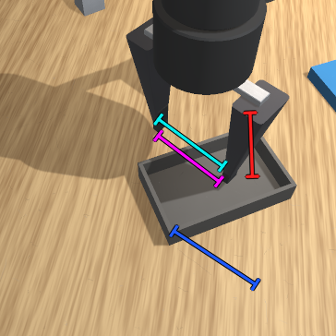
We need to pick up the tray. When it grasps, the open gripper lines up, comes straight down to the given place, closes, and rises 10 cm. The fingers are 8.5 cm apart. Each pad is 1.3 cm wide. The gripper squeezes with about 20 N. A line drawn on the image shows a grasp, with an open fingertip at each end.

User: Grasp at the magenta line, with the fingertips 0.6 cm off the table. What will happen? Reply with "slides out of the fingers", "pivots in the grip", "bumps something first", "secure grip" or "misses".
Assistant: secure grip
